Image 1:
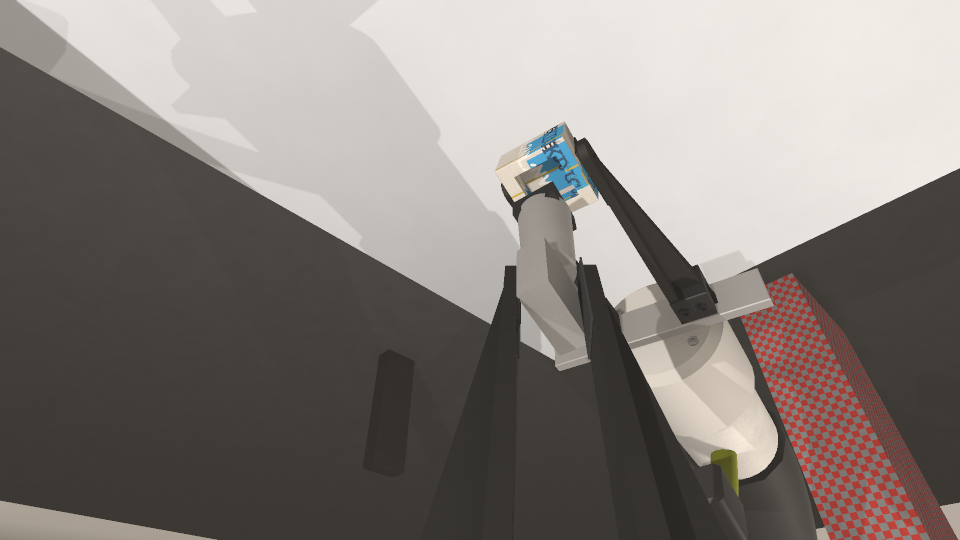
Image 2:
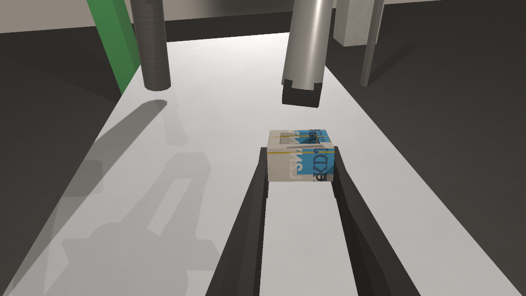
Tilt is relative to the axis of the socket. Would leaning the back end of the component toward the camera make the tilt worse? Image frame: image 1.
Yes

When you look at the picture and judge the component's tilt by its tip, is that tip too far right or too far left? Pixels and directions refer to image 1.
The tip is too far left.

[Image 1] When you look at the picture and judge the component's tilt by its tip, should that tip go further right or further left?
The tip should go further right.

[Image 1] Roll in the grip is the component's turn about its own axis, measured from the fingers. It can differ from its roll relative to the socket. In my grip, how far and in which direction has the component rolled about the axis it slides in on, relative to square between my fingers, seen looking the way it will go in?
30° counterclockwise

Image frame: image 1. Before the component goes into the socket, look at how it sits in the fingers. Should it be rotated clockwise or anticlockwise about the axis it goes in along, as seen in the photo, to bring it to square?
It should be rotated clockwise.

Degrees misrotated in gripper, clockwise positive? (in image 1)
-30°
